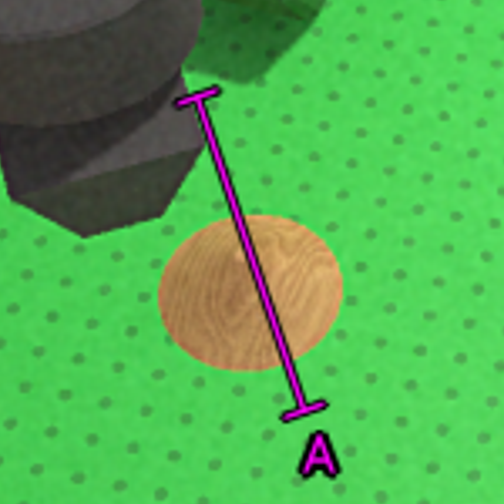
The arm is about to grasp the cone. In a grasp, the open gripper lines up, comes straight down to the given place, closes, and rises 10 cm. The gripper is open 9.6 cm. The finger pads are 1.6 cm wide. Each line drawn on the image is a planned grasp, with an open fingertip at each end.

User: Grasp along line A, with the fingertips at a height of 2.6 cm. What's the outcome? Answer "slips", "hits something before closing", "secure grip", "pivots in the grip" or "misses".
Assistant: misses
